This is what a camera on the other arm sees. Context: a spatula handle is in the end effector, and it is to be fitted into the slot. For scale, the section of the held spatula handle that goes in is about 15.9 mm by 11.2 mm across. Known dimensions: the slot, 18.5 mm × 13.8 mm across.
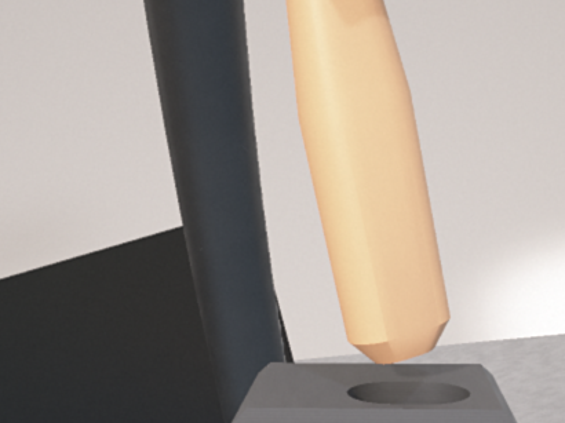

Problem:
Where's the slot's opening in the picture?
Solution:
[408, 392]
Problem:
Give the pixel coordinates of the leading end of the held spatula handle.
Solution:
[404, 354]
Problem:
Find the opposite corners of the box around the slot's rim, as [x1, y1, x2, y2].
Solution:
[347, 381, 470, 404]
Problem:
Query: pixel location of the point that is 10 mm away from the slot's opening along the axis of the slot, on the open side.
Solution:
[410, 325]
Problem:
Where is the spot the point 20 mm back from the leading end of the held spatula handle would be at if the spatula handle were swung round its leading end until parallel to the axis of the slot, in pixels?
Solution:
[407, 215]
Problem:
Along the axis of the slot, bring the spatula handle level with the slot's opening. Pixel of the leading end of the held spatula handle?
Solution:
[403, 388]
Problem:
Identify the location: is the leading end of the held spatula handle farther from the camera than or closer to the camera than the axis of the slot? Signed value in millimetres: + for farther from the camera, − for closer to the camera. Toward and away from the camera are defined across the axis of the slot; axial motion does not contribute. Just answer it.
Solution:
+2.4
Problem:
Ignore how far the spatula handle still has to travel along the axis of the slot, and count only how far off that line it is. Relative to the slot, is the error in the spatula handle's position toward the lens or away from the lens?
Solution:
Away from the lens
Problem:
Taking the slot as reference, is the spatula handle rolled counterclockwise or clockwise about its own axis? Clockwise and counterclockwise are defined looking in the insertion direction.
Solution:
counterclockwise
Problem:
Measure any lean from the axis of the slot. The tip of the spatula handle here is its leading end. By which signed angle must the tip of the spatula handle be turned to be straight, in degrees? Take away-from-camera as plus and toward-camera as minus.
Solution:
-3°
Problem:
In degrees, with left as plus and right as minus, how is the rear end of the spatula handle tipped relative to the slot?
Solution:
+12°
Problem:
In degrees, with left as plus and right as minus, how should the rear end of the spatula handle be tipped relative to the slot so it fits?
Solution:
-12°
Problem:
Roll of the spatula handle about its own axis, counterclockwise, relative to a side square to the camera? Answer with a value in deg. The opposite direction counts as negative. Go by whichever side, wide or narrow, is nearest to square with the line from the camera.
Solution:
+21
